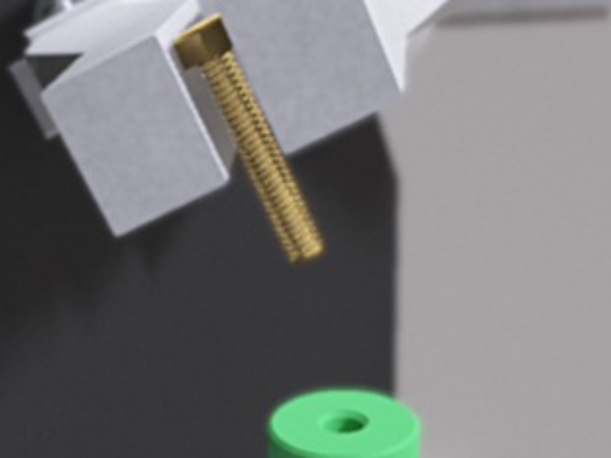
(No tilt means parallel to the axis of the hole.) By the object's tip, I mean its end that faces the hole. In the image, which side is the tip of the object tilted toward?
Right
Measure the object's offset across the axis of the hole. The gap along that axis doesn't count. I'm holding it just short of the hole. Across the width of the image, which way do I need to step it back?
To the right.
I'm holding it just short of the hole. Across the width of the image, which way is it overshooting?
To the left.
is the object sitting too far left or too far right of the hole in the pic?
too far left
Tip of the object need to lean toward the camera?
No
